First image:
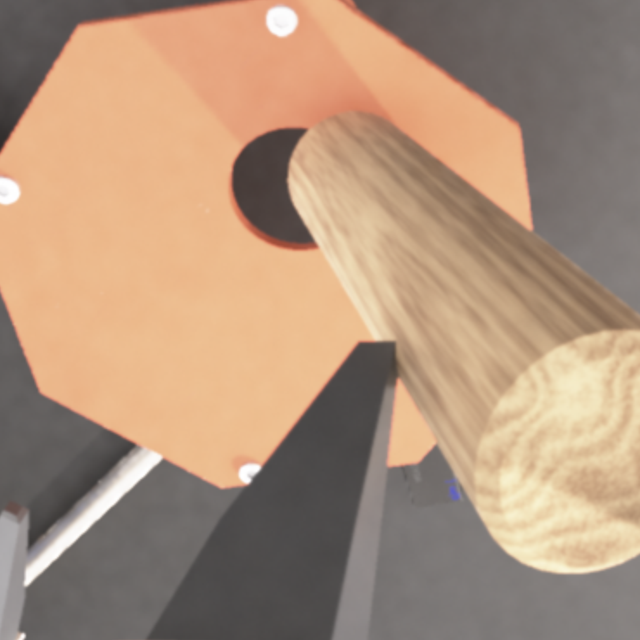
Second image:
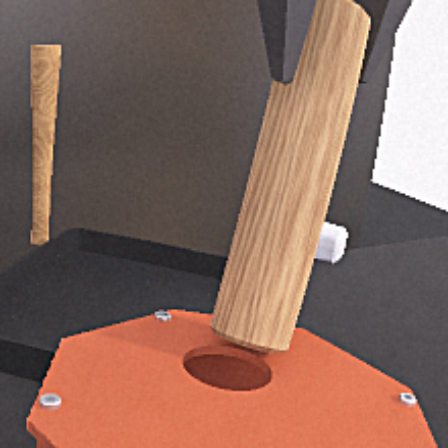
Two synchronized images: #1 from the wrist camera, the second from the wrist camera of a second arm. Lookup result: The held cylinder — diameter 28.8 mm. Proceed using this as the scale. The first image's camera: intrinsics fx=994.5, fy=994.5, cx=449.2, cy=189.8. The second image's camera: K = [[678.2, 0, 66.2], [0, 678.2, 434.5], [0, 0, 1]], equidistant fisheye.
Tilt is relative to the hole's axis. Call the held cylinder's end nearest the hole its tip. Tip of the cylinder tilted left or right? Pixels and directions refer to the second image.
Left
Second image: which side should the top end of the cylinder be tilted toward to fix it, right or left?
left
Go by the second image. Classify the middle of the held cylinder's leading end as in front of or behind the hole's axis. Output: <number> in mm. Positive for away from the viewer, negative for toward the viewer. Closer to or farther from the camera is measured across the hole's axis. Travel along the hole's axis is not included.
13.4
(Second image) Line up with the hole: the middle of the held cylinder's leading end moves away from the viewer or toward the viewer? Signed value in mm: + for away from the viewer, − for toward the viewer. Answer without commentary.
-13.4
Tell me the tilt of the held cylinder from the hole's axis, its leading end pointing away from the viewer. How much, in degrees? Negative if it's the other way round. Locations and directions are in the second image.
-18
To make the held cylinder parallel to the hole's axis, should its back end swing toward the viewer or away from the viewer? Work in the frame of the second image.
Toward
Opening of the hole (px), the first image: (296, 190)
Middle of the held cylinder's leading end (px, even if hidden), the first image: (351, 173)
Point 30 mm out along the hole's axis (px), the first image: (279, 254)
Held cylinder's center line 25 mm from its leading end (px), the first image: (379, 203)
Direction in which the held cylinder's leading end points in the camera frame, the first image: [-0.31, -0.26, 0.92]
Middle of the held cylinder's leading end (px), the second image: (247, 342)
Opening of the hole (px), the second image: (227, 366)
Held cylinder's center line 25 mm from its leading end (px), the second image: (266, 274)
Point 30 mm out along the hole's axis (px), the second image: (241, 285)
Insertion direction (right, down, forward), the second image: [-0.04, 0.82, 0.58]
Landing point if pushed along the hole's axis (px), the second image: (245, 352)
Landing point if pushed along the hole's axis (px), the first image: (353, 165)
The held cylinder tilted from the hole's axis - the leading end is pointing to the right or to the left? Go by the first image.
Left
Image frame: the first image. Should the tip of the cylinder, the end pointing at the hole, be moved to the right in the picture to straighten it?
Yes
